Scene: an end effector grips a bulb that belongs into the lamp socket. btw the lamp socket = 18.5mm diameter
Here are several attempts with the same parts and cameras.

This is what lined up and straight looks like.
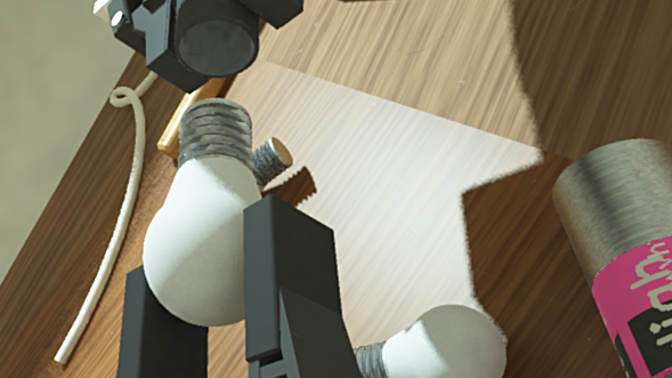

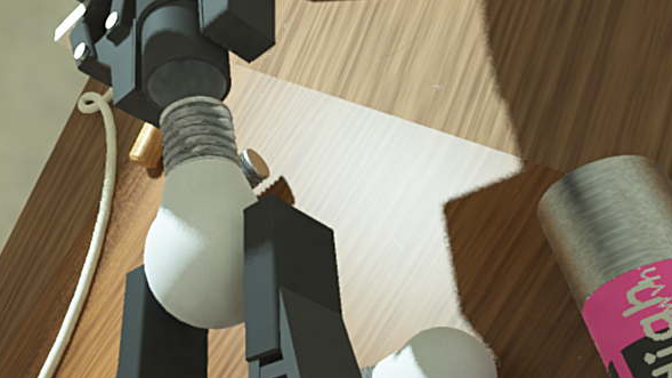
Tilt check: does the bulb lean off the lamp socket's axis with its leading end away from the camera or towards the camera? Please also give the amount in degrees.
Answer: Towards, 2°
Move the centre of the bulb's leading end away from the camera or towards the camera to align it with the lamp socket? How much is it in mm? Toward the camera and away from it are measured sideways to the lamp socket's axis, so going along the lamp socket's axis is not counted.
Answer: Away, 1.5 mm

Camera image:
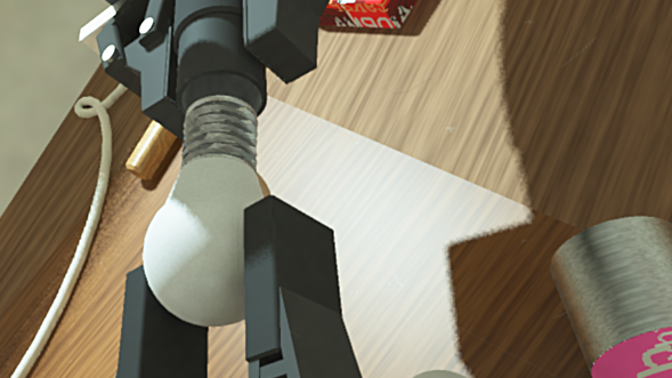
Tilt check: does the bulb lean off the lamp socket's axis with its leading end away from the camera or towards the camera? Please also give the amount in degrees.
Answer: Towards, 2°
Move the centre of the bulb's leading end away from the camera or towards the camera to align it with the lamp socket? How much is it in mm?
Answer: 0.0 mm

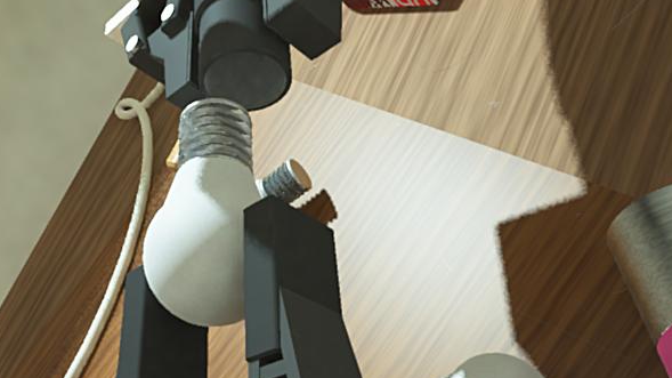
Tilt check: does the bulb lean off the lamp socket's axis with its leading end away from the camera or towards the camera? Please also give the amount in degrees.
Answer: 0°
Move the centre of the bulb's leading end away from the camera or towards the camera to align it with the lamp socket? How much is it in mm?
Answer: Towards, 6.9 mm

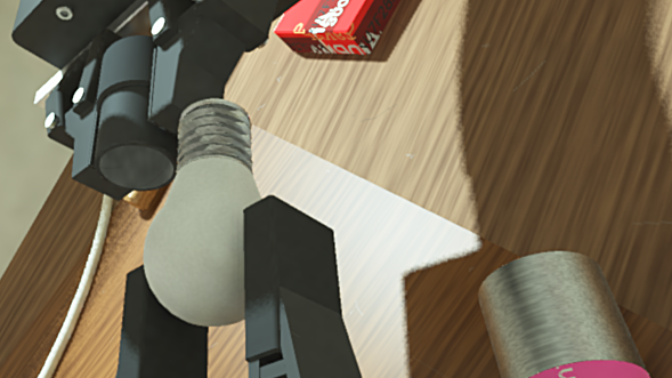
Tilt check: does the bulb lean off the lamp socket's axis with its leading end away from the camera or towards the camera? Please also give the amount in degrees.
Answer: 0°
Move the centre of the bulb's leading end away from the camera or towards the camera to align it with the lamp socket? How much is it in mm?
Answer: Away, 20.2 mm

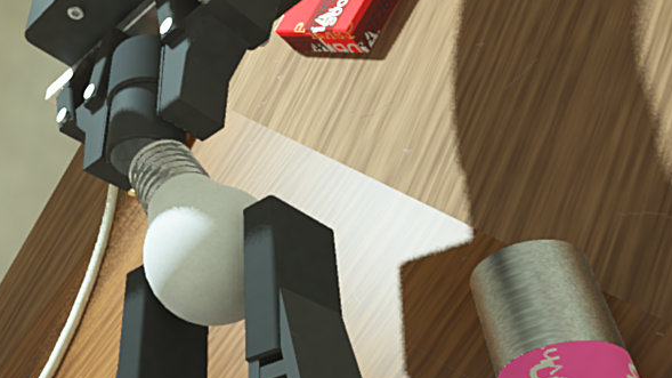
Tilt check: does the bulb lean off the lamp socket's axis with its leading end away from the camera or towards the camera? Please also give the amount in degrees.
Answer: Away, 25°
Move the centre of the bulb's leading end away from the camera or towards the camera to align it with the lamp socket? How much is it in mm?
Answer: Away, 13.6 mm

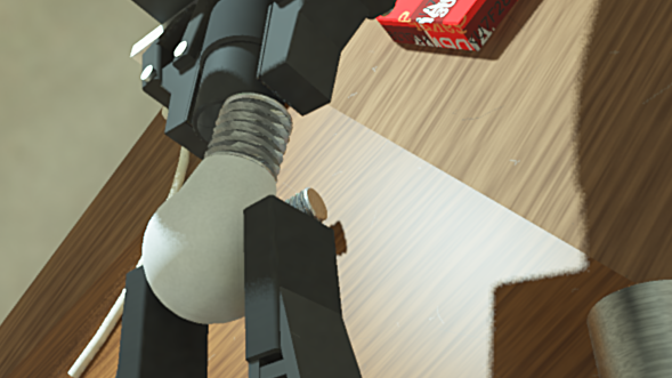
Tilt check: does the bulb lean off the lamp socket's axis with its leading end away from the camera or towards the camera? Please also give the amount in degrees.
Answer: Towards, 5°
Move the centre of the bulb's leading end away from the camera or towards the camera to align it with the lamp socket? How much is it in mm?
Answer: Away, 8.0 mm

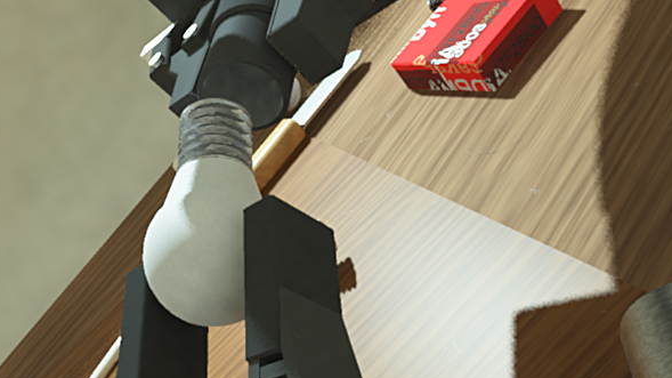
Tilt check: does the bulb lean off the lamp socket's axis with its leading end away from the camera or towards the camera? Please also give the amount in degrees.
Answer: Towards, 5°
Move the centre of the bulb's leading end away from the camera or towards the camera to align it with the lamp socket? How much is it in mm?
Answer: Towards, 6.7 mm
